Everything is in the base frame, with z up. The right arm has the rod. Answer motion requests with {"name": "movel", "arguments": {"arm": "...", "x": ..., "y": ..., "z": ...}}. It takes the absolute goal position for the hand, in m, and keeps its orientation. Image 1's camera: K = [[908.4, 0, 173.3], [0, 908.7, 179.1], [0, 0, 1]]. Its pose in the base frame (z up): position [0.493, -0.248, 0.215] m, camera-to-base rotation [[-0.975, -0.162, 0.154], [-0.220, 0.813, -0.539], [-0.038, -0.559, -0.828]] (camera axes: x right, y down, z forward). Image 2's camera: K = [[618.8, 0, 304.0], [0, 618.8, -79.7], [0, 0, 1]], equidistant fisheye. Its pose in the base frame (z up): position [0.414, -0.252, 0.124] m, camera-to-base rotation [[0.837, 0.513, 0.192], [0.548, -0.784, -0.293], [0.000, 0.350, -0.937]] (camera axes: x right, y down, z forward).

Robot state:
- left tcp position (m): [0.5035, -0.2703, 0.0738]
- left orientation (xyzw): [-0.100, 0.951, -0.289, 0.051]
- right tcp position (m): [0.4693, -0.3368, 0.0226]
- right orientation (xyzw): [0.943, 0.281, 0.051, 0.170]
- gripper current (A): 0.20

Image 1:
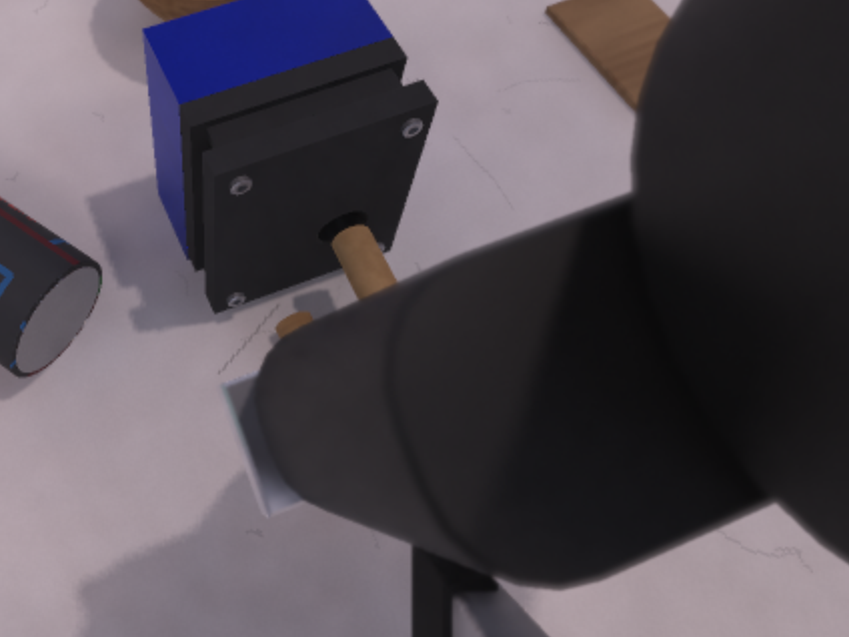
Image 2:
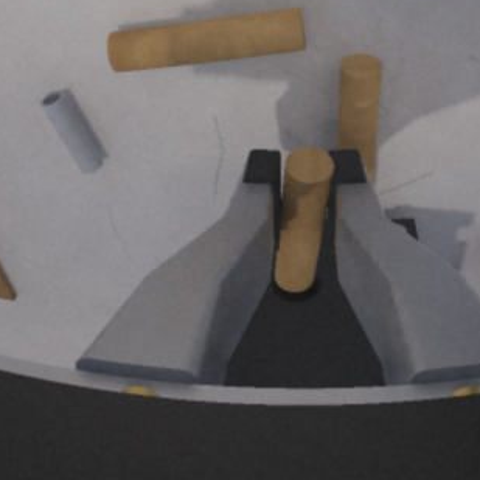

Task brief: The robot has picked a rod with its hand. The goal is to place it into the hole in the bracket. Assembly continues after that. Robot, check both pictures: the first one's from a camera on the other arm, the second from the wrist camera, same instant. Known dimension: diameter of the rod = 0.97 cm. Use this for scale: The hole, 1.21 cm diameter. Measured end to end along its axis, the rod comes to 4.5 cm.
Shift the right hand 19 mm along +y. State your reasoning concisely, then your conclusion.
Now at [0.4693, -0.3368, 0.0226]
Move by [0.0000, 0.0190, 0.0000]
x: 0.4693 + 0.0000 = 0.4693
y: -0.3368 + 0.0190 = -0.3178
z: 0.0226 + 0.0000 = 0.0226
Answer: {"name": "movel", "arguments": {"arm": "right", "x": 0.4693, "y": -0.3178, "z": 0.0226}}
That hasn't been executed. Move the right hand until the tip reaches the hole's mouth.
{"name": "movel", "arguments": {"arm": "right", "x": 0.4717, "y": -0.3396, "z": 0.0220}}
